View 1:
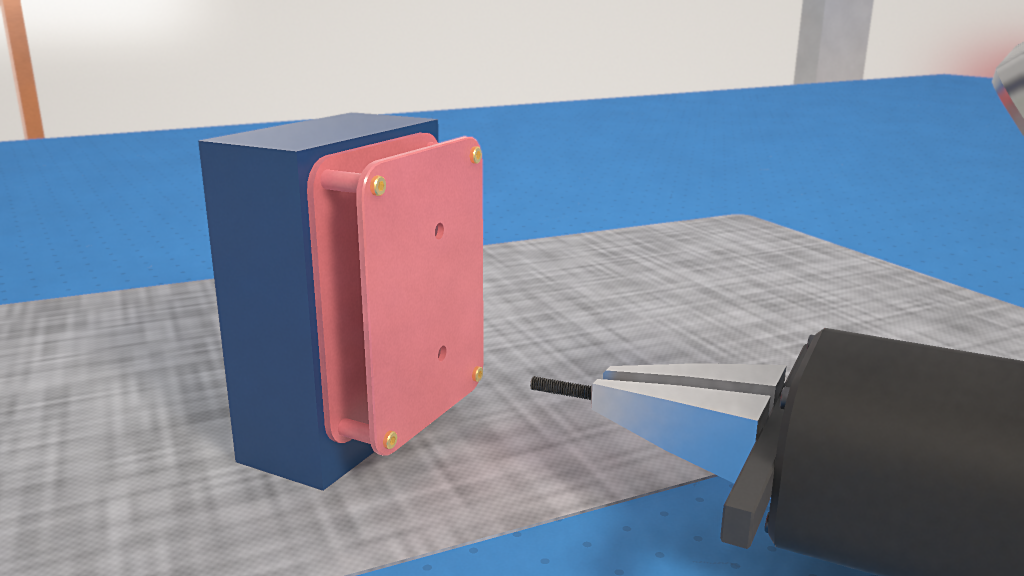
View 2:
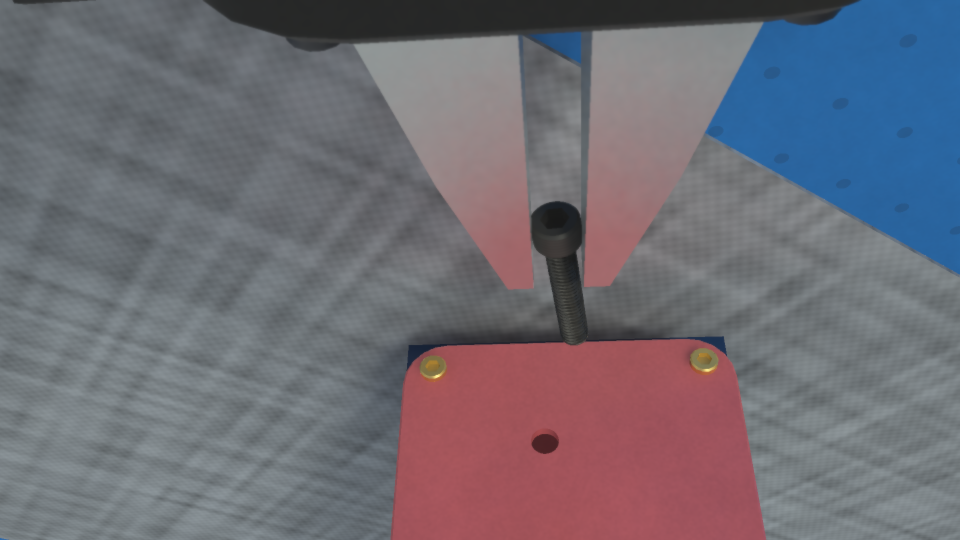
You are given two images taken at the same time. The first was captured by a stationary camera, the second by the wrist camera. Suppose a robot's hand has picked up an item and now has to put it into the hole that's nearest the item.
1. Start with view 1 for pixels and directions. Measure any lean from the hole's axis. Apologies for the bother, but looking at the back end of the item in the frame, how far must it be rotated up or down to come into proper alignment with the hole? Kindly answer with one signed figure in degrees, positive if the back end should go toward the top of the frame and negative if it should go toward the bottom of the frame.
-3°
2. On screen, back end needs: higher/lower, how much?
Lower, 3°
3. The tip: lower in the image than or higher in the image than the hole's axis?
lower
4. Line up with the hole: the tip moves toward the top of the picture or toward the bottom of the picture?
up
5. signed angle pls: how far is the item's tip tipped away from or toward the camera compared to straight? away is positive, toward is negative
-5°
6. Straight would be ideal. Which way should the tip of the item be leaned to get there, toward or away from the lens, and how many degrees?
Away from the lens, 5°
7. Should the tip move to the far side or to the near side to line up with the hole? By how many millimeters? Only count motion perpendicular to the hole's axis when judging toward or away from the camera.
4.3 mm to the far side
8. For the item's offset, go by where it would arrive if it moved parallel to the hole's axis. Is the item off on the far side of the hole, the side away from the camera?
No
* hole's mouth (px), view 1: (442, 353)
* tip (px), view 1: (532, 382)
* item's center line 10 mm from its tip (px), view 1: (567, 388)
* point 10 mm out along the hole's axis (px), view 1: (471, 360)
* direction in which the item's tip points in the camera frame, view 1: [-0.93, -0.13, 0.35]
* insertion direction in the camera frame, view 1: [-0.89, -0.16, 0.43]
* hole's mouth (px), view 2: (544, 441)
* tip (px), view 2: (574, 334)
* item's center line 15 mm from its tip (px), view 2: (563, 271)
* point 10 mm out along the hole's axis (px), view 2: (543, 412)
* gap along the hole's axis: 32.1 mm
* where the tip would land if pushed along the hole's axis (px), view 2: (574, 439)
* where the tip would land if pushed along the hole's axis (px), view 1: (433, 360)
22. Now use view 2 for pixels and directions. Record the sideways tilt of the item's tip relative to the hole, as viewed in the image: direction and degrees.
Right, 6°
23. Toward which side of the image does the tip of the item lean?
Right
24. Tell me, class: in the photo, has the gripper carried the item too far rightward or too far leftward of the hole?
It has carried it too far rightward.
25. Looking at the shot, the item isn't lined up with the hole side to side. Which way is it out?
Right
